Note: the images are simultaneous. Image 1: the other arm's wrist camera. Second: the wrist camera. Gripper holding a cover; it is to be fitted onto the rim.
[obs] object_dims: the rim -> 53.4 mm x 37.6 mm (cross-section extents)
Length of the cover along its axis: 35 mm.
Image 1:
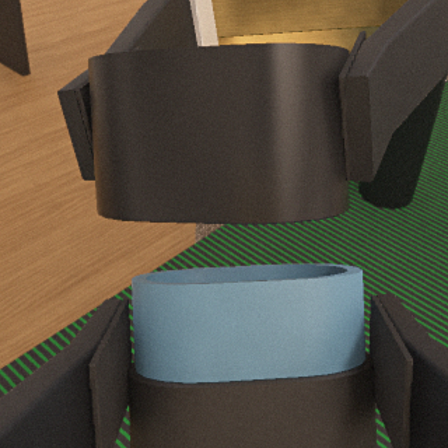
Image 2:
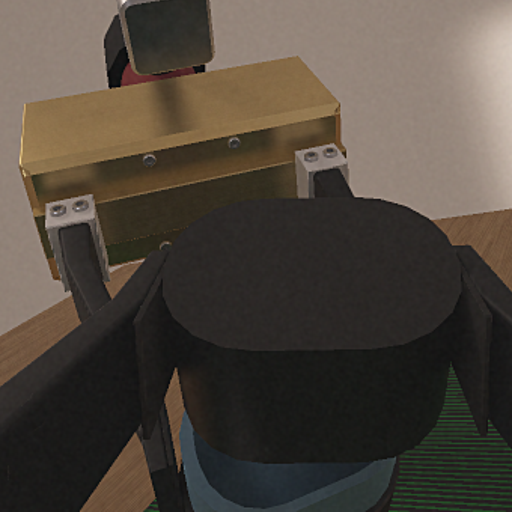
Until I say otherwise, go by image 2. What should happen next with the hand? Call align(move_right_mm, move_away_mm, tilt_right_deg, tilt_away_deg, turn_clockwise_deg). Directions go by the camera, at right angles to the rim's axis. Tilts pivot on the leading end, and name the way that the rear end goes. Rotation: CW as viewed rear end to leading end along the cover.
align(-4.0, -3.4, 4, -7, -23)
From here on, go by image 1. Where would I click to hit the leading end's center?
x=223, y=209
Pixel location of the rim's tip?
x=246, y=272
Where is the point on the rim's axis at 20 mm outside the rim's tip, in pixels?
x=243, y=188
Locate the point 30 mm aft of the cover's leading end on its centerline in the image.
x=218, y=77
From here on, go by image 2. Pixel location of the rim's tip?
x=293, y=421
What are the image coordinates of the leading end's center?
x=313, y=375
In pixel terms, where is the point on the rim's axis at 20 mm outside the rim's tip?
x=295, y=377
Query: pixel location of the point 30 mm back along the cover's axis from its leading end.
x=311, y=280
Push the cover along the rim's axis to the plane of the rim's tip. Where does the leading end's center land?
x=310, y=409
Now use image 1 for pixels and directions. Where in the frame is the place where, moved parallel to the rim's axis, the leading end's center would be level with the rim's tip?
x=225, y=274
